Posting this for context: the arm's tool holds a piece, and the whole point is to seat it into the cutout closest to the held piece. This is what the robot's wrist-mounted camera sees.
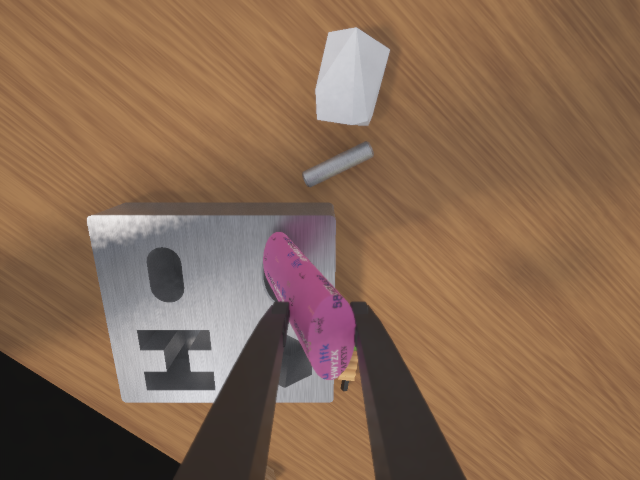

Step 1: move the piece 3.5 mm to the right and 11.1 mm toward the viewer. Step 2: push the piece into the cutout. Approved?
Not yet. That move goes the wrong way. Swing the piece's rear end 18.2° to the left and 5.8° away from the viewer, pivoting on its tip. Move the piece 3.5 mm to the right and 11.1 mm away from the viewer. Then slide it straight in.
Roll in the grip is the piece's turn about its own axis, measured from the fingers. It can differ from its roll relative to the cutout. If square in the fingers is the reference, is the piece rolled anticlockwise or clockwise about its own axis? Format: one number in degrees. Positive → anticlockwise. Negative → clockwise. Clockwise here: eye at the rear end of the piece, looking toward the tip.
0.0
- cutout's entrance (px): (280, 275)
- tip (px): (279, 260)
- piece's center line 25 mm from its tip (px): (289, 276)
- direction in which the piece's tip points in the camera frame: [-0.33, -0.28, 0.90]
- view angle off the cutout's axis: 23.5°
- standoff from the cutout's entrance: 5.8 mm
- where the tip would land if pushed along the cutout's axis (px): (280, 257)
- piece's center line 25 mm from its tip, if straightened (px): (273, 277)
